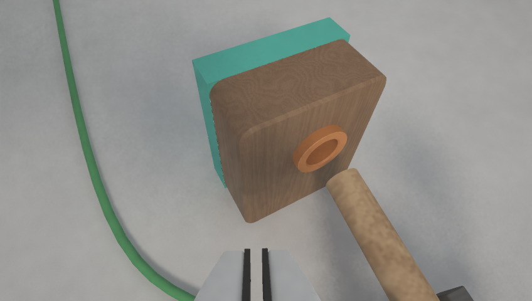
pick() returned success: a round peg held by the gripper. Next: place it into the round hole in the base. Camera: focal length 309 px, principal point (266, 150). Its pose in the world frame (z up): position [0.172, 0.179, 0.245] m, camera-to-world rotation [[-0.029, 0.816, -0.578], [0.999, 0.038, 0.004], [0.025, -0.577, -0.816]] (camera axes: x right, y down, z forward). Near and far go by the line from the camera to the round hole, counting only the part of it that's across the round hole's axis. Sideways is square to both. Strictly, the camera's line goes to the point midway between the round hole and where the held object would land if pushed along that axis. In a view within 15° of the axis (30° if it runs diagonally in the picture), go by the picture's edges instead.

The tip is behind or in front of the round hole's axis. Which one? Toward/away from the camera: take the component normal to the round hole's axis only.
behind
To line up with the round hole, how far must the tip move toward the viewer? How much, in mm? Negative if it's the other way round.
12.8
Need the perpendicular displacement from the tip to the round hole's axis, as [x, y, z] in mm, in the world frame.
[2.9, -5.0, 11.4]
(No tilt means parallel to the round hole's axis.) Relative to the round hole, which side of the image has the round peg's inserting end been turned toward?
Right
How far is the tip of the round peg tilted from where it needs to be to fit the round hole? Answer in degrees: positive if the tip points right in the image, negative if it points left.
+7°
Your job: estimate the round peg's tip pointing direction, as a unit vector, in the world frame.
[-0.92, -0.40, 0.05]
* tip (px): (341, 178)
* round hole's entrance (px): (323, 153)
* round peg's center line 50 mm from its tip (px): (393, 266)
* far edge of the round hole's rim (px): (327, 159)
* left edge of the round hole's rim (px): (308, 165)
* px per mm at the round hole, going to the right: 1.9
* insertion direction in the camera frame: [-0.48, -0.72, 0.50]
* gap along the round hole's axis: 12.9 mm
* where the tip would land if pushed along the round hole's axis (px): (327, 160)
